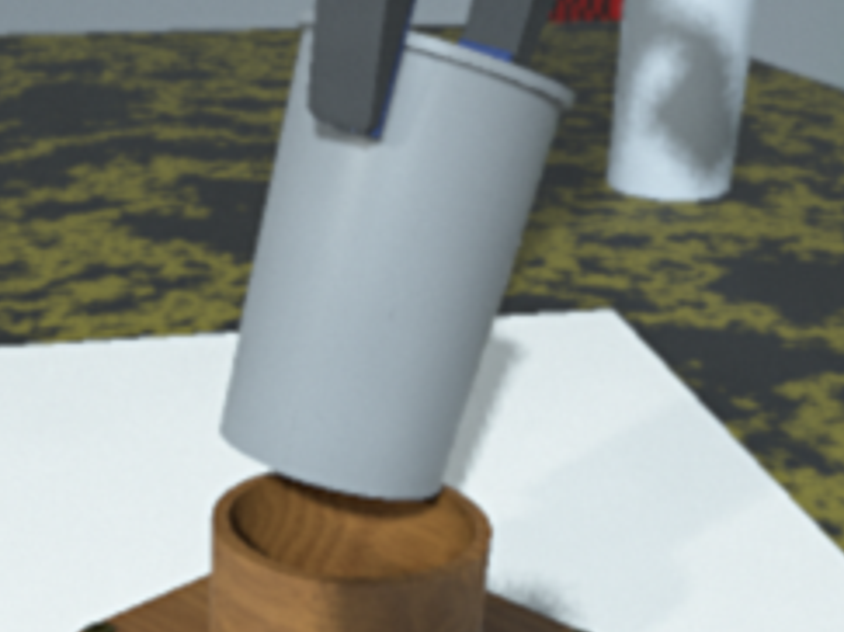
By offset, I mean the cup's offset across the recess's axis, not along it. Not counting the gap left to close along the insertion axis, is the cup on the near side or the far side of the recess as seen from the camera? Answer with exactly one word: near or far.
far
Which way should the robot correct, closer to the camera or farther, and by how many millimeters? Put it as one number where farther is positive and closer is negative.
-9.6 mm
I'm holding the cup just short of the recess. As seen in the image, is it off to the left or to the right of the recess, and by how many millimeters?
To the left, 5.0 mm
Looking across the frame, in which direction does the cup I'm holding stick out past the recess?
To the left.
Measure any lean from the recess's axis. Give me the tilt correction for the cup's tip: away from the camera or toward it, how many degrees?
Away from the camera, 7.2°
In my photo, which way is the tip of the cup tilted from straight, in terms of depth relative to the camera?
Toward the camera
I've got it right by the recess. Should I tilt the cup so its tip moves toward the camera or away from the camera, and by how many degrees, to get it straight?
Tip away from the camera, 7.2°
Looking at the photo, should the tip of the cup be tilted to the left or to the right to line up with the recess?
To the right.
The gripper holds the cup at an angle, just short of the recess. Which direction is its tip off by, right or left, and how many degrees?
Left, 11.2 degrees
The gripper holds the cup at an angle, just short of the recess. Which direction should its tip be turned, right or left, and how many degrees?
Right, 11.2 degrees
